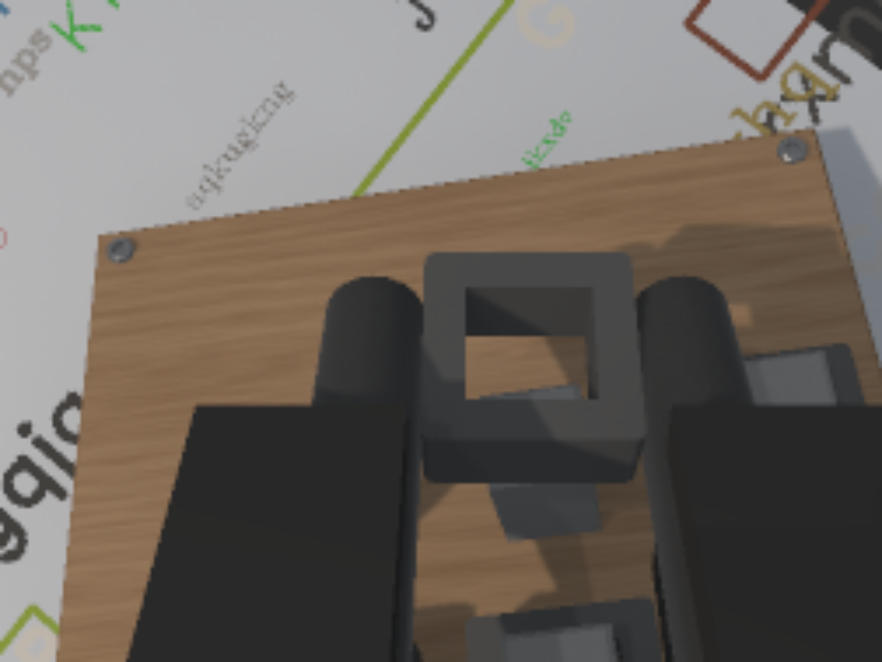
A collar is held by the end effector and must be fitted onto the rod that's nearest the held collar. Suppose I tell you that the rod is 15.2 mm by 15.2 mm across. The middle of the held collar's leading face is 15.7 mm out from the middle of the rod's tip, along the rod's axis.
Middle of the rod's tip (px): [533, 432]
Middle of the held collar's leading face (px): [526, 389]
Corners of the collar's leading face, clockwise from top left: [427, 303], [621, 303], [635, 483], [423, 483]
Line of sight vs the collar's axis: 28°
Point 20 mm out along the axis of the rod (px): [517, 372]
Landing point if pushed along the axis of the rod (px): [539, 436]

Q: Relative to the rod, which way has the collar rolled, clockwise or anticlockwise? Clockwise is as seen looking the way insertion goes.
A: Clockwise

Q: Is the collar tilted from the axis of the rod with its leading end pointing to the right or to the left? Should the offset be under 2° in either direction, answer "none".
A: Left

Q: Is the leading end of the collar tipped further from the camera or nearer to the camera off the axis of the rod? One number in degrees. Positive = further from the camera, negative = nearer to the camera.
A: 0

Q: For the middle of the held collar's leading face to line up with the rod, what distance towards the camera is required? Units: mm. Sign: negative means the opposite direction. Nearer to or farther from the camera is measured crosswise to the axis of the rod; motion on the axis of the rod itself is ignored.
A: -0.7

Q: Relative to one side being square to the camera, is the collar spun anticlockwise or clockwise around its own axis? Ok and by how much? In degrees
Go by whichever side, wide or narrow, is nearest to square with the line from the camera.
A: Anticlockwise, 5°
